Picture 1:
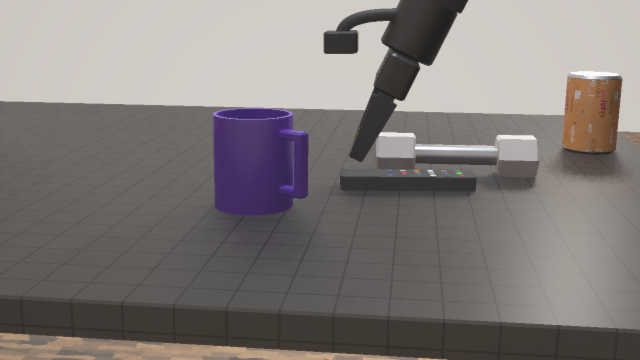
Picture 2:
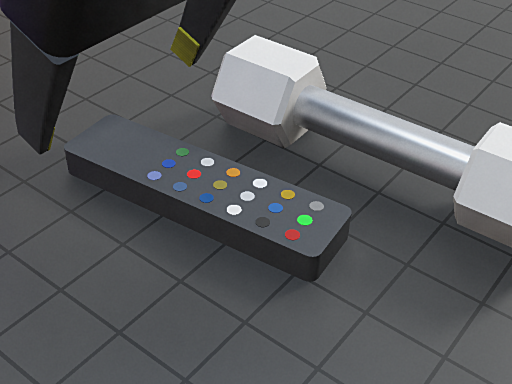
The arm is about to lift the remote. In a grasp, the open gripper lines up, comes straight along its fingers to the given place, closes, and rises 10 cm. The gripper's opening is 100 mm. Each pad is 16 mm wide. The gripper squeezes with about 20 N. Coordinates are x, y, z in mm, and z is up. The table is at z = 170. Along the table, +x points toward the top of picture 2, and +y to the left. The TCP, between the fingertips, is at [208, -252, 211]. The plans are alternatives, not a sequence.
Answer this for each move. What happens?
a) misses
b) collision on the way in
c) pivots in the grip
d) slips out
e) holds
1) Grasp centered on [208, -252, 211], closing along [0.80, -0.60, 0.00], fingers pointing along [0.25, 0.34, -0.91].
a
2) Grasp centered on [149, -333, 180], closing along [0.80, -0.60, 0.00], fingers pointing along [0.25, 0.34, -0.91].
e
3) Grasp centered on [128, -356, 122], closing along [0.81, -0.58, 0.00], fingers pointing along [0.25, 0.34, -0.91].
b
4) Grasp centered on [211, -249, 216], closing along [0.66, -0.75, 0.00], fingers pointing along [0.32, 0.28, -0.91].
a
